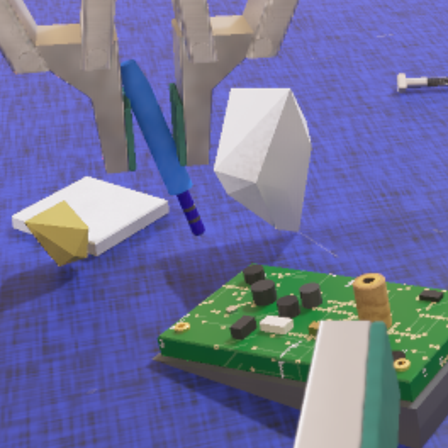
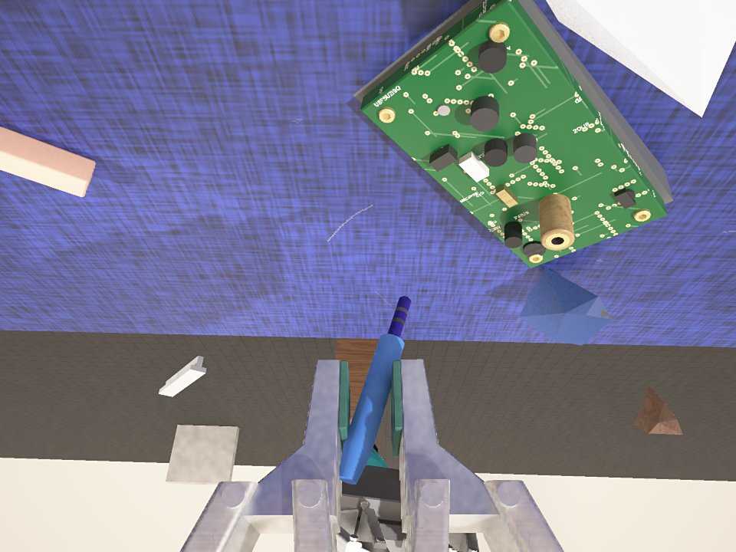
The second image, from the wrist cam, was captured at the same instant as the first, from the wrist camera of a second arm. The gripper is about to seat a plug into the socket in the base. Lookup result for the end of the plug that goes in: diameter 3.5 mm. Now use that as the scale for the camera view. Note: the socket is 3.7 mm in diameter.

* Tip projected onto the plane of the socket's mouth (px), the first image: [220, 319]
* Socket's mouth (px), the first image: [368, 280]

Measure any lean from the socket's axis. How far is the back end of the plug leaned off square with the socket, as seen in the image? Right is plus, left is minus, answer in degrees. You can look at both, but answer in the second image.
-9°

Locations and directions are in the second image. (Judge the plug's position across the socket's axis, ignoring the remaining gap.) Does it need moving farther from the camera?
Yes.
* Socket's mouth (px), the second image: [557, 240]
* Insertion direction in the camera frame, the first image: [0.11, 0.92, 0.37]
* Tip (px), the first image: [199, 233]
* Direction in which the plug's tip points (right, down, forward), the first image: [0.26, 0.88, 0.40]
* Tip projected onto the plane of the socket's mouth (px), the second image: [414, 225]

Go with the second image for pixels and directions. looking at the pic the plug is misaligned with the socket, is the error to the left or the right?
to the left

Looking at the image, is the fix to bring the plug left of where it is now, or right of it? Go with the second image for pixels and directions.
The fix is to bring it right.
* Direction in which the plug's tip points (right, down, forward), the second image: [0.29, -0.76, 0.58]
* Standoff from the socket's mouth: 27.1 mm
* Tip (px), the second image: [405, 298]
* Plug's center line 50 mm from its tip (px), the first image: [127, 65]

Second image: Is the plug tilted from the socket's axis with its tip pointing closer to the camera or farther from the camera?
Farther
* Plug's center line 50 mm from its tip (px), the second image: [348, 476]
